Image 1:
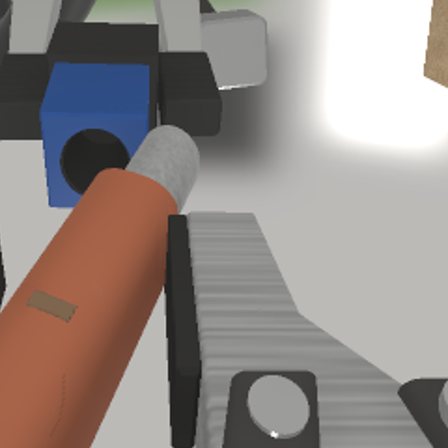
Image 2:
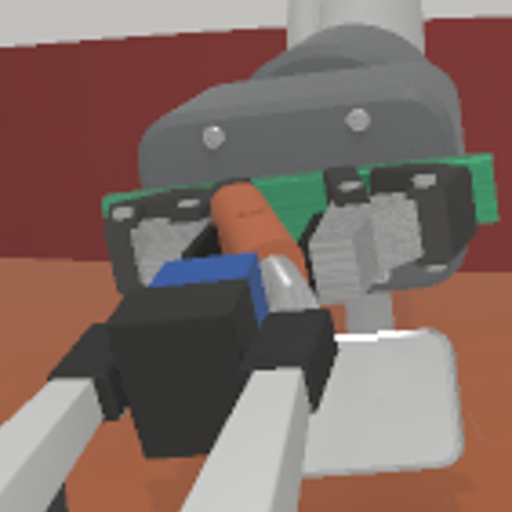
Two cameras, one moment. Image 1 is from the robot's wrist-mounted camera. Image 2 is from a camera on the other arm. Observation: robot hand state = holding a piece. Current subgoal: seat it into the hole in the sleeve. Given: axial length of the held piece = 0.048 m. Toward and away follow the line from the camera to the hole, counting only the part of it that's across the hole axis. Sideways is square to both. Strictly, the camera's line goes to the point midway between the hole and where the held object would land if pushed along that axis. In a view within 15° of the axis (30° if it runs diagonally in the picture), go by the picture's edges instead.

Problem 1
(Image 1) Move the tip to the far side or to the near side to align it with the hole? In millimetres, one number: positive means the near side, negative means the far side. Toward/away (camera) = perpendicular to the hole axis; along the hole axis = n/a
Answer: -4
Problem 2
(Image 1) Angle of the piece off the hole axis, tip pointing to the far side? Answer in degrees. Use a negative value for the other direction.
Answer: -3.8
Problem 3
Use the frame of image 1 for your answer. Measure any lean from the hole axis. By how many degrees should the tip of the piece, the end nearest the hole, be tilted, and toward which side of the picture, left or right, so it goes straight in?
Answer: 21.7° to the left
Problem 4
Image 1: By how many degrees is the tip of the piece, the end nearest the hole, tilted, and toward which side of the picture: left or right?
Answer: 21.7° to the right
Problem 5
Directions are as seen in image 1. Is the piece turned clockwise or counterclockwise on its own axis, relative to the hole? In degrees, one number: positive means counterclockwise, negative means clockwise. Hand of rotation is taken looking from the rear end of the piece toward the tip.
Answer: 0.1
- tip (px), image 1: [172, 156]
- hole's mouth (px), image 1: [95, 165]
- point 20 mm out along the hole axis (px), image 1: [79, 273]
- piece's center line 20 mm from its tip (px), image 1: [112, 261]
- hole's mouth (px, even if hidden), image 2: [223, 309]
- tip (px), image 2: [295, 317]
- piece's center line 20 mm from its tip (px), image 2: [269, 273]
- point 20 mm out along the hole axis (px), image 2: [245, 263]
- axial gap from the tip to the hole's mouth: 2 mm
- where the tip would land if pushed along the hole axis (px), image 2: [294, 322]
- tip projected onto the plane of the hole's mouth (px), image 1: [171, 149]
